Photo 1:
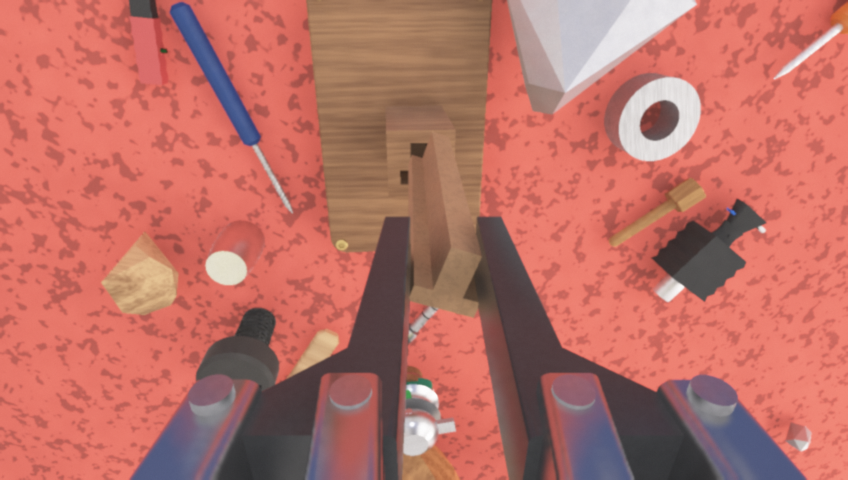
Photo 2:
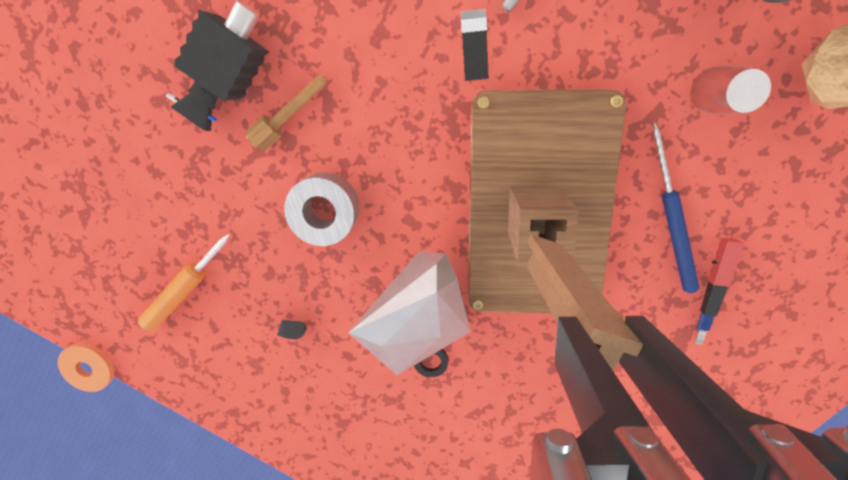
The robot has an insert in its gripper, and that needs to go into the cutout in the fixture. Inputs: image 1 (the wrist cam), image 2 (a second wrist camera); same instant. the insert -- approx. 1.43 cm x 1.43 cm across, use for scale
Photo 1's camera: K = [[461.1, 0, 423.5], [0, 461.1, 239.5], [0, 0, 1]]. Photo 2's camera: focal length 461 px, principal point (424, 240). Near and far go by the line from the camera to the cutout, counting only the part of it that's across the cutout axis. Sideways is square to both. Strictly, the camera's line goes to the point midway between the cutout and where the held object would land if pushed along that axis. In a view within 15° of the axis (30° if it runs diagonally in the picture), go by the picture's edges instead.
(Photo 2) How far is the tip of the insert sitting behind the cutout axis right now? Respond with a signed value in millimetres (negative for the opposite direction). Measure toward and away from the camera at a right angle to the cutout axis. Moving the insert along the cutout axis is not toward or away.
3.3
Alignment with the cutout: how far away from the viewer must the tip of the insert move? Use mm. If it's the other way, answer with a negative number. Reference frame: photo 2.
-3.3
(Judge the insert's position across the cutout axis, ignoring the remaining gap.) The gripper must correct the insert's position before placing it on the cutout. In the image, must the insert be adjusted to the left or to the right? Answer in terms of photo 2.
To the right
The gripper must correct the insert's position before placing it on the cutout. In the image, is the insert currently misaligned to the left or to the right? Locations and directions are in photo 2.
To the left
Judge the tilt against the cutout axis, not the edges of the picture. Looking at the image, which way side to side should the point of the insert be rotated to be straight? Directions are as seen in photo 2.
Right
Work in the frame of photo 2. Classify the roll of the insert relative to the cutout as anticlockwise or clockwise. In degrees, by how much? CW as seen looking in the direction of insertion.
Clockwise, 19°
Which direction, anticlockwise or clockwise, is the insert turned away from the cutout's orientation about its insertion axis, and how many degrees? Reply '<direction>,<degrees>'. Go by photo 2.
clockwise,19
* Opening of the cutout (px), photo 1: (421, 163)
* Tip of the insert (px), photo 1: (433, 152)
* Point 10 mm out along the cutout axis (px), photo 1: (423, 172)
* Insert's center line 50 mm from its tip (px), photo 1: (442, 211)
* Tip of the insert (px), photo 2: (539, 254)
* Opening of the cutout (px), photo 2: (547, 236)
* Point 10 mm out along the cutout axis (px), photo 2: (551, 244)
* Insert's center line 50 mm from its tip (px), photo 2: (571, 303)
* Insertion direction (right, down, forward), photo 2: [0.07, -0.33, 0.94]
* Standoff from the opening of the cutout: 6.3 mm
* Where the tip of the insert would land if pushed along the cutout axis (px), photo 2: (537, 249)
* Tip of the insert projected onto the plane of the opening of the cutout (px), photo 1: (432, 147)
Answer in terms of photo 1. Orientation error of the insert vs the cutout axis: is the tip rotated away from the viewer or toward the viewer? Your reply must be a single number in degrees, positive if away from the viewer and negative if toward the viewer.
0
